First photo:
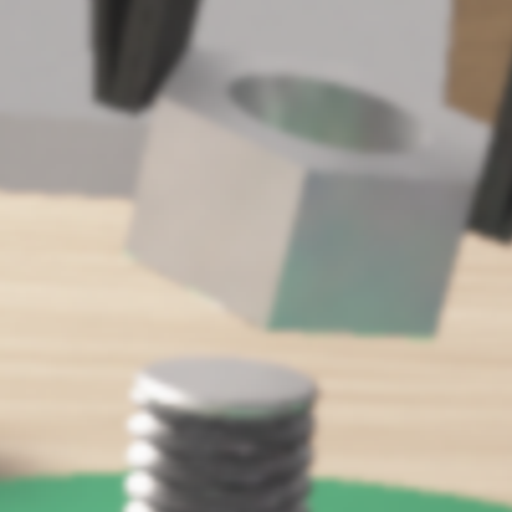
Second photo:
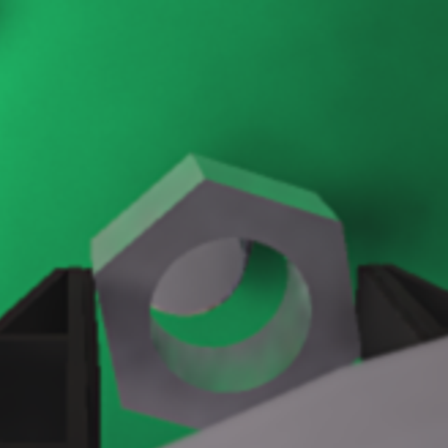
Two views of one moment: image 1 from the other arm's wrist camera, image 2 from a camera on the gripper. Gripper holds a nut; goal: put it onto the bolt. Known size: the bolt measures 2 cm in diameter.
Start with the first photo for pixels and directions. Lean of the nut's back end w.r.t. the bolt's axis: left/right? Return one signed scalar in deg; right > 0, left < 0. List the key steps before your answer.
Leading end at [290, 266]
10 mm back along its center line: [313, 177]
If it were straight, that would be at [297, 170]
The difference has a component of 16.2 px right
At about 9.94 px/mm, that's 16.2 / 9.94 = 1.6 mm
Its back end leans asin(1.6 / 10) = 9° that way, so its leading end points left
Answer: 9
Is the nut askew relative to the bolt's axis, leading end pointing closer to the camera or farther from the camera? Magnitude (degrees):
farther, 9°
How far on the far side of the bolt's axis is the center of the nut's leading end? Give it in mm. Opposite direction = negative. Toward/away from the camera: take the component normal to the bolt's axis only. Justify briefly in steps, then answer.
Leading end at [290, 266], bolt at [227, 378]
Gap along the axis ≈ 12.9 mm
Pushed straight on, it lands at [281, 389]
Its miss has a component of 7.1 px closer to the camera
Scale that way ≈ 2.55 px/mm
Offset = 7.1 / 2.55 = 2.8 mm
Answer: -2.8
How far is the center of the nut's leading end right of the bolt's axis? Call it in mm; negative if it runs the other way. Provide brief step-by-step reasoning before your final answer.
Leading end at [290, 266], bolt at [227, 378]
Gap along the axis ≈ 12.9 mm
Pushed straight on, it lands at [281, 389]
Its miss has a component of 54.4 px right
Scale that way ≈ 9.7 px/mm
Offset = 54.4 / 9.7 = 5.6 mm
Answer: 5.6
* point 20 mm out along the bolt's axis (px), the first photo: [240, 189]
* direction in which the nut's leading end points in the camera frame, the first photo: [-0.25, 0.93, 0.25]
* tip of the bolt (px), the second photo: [182, 254]
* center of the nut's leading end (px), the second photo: [215, 278]
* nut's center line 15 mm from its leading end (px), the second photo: [228, 312]
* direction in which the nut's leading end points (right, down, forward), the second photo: [0.00, -0.16, 0.99]
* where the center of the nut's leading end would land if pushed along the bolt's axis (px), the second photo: [222, 262]
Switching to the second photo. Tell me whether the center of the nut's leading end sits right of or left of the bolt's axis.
right
